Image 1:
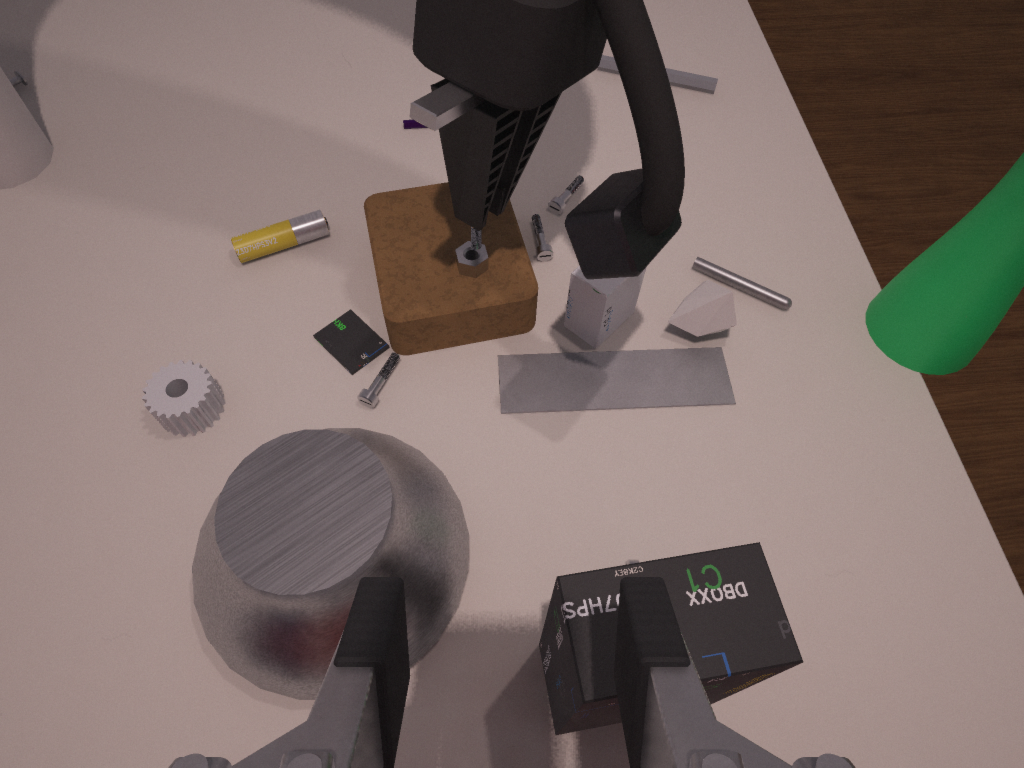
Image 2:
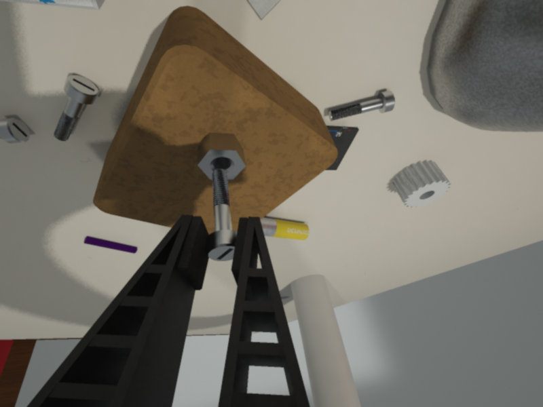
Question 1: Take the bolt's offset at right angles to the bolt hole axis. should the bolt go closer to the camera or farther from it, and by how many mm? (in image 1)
farther from the camera, 0.7 mm
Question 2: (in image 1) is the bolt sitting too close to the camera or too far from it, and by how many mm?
too close to the camera, 0.7 mm
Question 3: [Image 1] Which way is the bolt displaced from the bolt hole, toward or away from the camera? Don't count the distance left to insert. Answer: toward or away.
toward
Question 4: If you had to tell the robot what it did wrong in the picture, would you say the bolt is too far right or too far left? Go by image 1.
I'd say it's too far right.
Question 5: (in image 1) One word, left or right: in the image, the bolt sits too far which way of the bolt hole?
right
